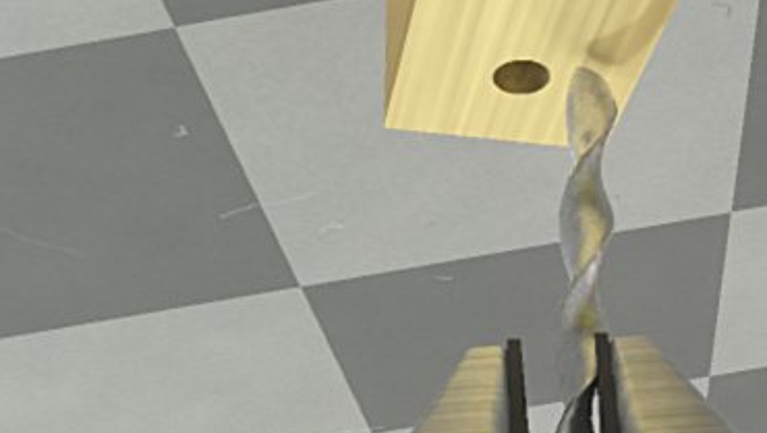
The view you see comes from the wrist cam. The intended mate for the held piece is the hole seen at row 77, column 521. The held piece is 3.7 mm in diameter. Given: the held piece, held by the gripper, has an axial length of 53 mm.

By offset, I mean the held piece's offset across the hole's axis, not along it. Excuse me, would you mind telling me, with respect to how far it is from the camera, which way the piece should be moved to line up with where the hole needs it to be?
Farther from the camera
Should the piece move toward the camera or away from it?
away
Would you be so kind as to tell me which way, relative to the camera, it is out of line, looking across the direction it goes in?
Toward the camera
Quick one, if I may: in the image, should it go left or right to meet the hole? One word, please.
left
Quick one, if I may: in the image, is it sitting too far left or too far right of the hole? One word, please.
right
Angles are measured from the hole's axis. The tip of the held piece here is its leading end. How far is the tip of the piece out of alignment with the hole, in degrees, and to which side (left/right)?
5 degrees, right
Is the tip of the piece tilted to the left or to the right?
The tip is tilted to the right.
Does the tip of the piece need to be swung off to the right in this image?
No.
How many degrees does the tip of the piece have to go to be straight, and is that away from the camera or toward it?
4°, toward the camera
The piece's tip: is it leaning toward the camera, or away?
away
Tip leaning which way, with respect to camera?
Away from the camera.
